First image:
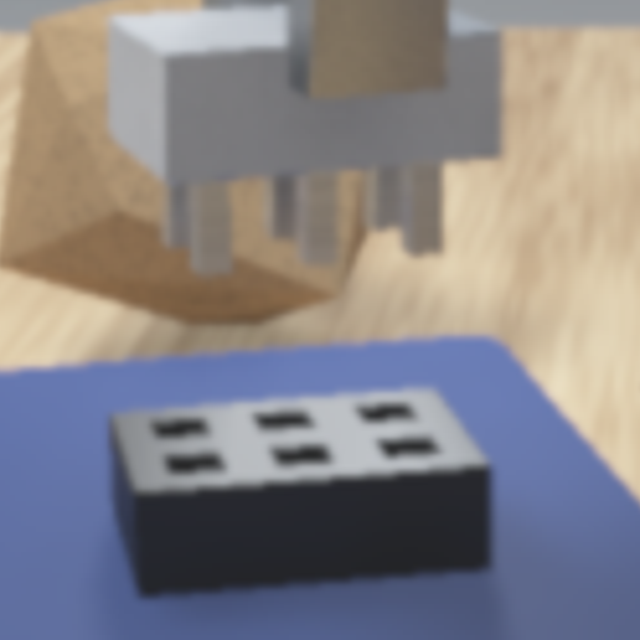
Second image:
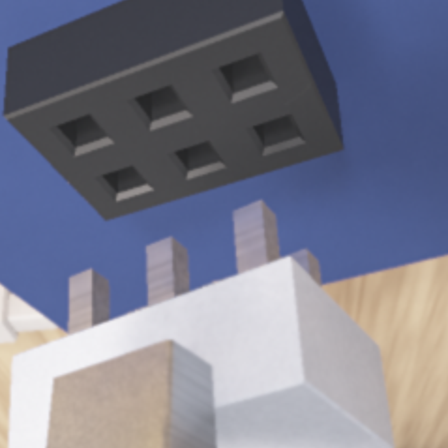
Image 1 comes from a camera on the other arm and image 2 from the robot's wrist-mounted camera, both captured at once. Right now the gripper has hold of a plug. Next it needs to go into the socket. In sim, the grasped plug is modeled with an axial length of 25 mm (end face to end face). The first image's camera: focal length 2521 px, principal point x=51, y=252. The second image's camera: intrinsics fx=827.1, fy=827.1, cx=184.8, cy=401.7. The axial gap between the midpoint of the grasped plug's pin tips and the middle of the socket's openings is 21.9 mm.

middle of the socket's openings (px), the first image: x=292, y=437
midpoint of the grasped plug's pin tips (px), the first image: x=300, y=248
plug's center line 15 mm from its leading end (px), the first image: x=299, y=115
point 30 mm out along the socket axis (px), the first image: x=285, y=179
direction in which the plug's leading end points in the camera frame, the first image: [0.03, 0.97, 0.25]
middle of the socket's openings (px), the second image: x=179, y=135
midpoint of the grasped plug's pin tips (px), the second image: x=193, y=269
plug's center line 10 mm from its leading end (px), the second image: x=197, y=339
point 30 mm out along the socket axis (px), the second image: x=185, y=330
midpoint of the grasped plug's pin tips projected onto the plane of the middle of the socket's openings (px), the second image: x=188, y=130
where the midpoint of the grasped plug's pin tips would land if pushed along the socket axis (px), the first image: x=305, y=434
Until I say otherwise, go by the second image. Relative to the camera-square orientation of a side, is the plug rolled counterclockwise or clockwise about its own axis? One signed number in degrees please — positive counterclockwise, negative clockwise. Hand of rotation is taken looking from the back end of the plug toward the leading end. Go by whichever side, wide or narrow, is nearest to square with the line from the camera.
30
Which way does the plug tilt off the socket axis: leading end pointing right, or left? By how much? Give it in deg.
left, 1 deg
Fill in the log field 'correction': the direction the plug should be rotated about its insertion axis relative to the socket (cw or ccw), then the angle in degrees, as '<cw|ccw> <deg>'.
cw 8
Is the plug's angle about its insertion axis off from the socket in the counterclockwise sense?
Yes.
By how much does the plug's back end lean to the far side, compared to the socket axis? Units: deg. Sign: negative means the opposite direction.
-1
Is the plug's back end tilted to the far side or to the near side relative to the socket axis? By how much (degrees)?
near side, 1 deg
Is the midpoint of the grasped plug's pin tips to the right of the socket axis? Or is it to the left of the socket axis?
right
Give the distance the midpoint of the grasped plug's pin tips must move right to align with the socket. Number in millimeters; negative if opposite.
-1.3
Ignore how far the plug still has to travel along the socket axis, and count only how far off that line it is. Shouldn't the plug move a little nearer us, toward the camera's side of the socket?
No
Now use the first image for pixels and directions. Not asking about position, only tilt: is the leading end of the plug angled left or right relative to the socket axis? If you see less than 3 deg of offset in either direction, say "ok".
ok
